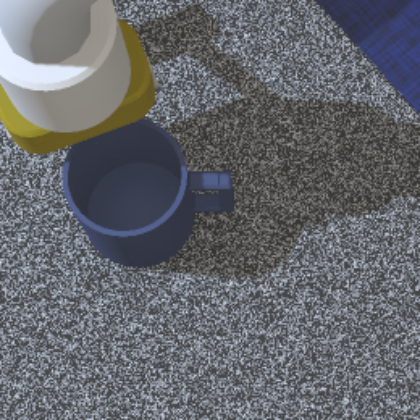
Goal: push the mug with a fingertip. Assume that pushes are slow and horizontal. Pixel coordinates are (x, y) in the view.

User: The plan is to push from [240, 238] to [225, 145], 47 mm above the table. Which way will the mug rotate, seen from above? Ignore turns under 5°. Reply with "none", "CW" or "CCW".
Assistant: CCW
